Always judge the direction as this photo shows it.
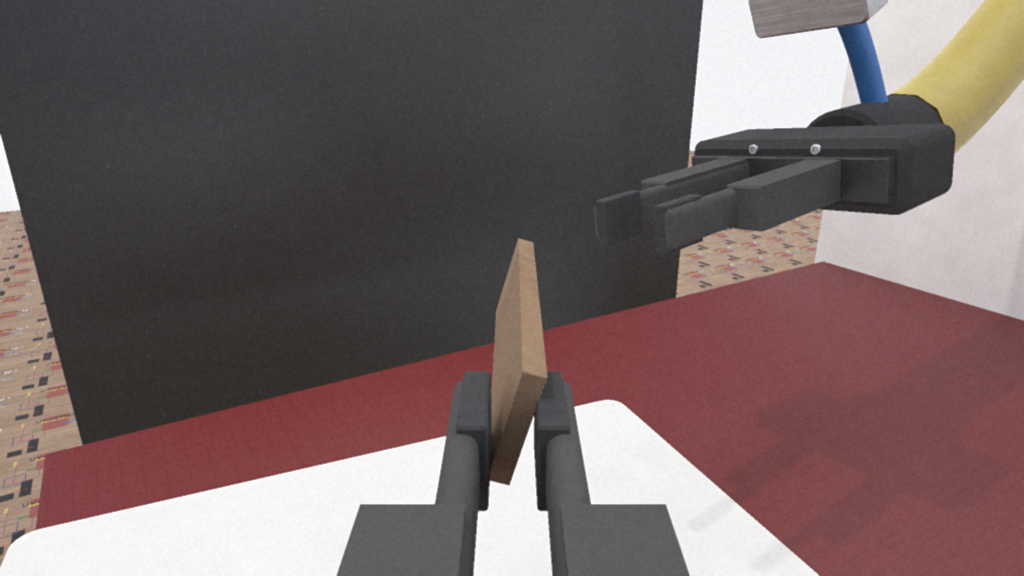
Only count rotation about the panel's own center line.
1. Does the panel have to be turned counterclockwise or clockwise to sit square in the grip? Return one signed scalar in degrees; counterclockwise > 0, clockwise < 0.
16
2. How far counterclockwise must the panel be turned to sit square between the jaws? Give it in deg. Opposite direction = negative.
16
